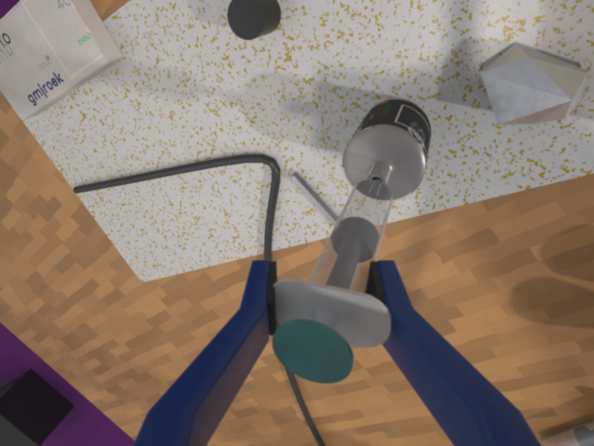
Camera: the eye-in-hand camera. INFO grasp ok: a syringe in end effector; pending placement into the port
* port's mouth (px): (376, 182)
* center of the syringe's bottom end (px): (377, 182)
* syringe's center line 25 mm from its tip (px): (367, 208)
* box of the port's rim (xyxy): [370, 176, 382, 187]
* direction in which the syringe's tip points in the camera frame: [0.33, -0.51, 0.80]
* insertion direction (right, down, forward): [0.33, -0.51, 0.80]
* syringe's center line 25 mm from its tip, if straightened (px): (367, 208)
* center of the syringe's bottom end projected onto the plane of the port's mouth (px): (378, 180)
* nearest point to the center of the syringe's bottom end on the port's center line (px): (375, 184)
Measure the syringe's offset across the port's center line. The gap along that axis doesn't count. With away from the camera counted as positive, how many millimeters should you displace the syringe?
1.5 mm
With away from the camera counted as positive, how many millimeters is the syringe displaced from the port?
-1.5 mm
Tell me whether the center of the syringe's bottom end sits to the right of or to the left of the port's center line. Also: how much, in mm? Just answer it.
right, 0.7 mm
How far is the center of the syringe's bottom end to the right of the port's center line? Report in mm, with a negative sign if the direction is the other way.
0.7
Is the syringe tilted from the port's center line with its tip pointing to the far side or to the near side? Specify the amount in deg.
0°
